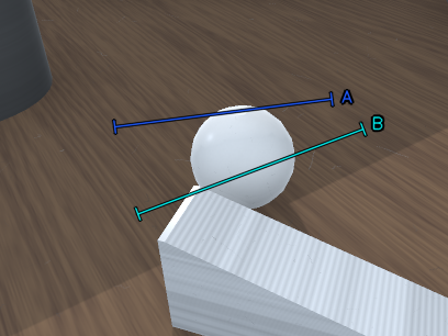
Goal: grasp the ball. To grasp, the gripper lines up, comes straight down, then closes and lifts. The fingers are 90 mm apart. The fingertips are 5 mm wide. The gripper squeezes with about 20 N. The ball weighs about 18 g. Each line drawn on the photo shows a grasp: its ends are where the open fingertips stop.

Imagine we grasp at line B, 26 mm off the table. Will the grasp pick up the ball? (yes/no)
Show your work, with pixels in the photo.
Open fingertips: (137, 214) and (363, 129)
Way in: clear.
The fingers overlap it by 6 mm from their tips.
They meet a corner or a slope.
That's too steep for friction to hold.
Answer: no
